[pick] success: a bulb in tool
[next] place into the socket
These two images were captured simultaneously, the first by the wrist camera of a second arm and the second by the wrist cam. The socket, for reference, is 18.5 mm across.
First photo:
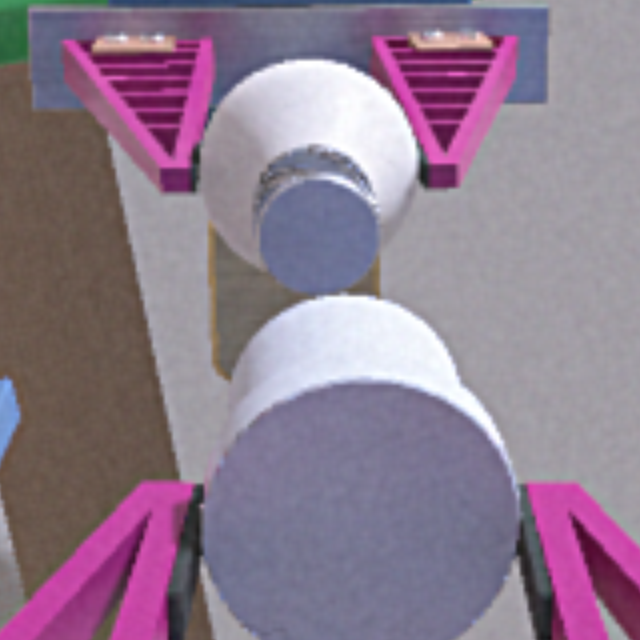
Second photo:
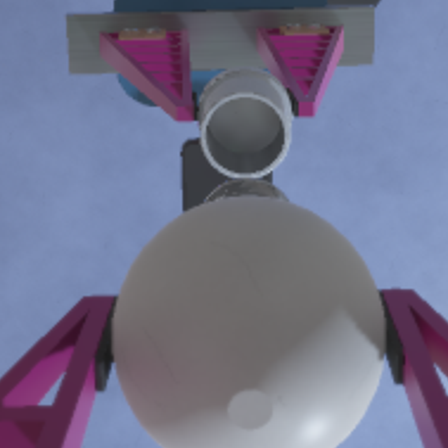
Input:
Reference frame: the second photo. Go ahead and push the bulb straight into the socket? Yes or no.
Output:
Yes. It's lined up and straight, so slide it straight in.
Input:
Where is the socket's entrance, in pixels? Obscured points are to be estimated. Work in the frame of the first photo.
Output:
(343, 403)
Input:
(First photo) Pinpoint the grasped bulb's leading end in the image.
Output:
(318, 237)
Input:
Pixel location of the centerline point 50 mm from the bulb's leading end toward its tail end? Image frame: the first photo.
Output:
(306, 151)
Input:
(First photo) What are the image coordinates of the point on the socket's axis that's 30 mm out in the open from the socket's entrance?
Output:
(328, 298)
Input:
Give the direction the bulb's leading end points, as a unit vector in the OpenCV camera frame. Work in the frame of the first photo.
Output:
[0.07, 0.23, -0.97]
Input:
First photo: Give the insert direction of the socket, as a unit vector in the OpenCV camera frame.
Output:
[0.07, 0.23, -0.97]
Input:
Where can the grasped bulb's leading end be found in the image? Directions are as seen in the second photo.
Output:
(246, 222)
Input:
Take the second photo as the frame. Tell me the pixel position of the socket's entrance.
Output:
(245, 136)
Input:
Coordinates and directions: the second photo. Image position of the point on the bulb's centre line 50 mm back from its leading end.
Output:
(250, 387)
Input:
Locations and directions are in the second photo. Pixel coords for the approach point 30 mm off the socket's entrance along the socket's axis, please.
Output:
(246, 176)
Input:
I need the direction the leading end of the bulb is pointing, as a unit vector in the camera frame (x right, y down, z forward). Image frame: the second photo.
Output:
[-0.01, -0.23, 0.97]
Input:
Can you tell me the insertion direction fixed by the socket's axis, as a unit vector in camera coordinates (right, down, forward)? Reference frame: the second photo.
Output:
[-0.01, -0.23, 0.97]
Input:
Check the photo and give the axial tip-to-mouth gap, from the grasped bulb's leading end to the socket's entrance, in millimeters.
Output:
54.8 mm
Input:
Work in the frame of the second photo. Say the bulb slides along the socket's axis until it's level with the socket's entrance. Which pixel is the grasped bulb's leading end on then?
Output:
(245, 136)
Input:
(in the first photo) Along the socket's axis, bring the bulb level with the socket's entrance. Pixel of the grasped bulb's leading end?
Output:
(343, 403)
